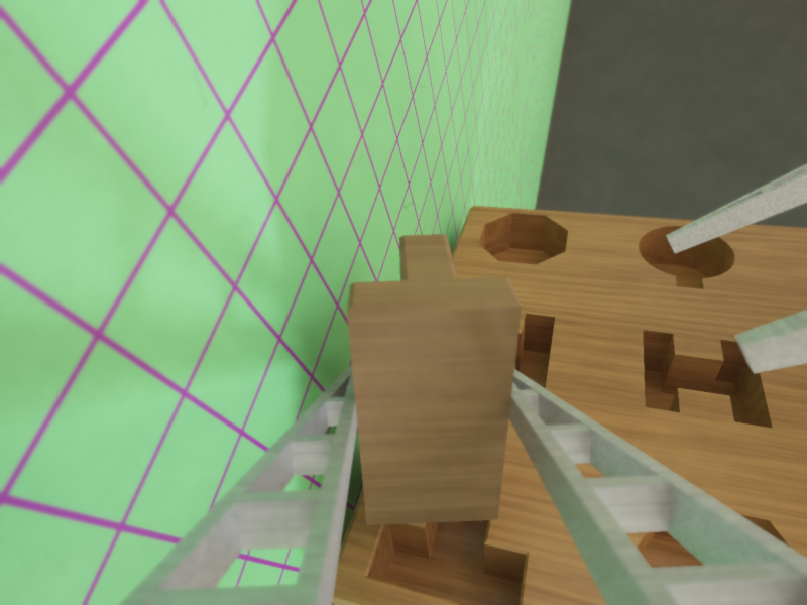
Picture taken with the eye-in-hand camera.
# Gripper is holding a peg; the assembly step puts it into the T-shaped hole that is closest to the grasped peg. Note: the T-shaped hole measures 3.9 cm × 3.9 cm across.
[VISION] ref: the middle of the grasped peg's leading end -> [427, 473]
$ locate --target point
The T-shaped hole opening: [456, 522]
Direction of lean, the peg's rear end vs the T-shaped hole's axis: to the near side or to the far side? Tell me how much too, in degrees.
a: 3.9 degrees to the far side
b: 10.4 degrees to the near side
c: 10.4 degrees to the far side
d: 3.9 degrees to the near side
c
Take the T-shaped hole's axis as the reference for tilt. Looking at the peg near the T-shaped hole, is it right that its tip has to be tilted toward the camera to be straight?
No
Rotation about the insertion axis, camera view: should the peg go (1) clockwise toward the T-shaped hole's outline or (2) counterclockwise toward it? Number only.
1
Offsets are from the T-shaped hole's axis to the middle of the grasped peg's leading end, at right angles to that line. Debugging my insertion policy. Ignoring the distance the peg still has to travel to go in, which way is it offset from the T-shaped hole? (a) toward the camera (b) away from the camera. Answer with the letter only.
b
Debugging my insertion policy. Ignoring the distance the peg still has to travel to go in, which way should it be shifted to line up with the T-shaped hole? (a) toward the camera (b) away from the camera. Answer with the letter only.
a
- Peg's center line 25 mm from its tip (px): [427, 409]
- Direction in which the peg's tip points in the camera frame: [0.02, 0.85, 0.52]
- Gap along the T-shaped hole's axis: 5.0 mm
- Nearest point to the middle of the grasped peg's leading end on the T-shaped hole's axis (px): [455, 513]
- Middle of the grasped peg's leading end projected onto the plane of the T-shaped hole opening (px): [428, 482]
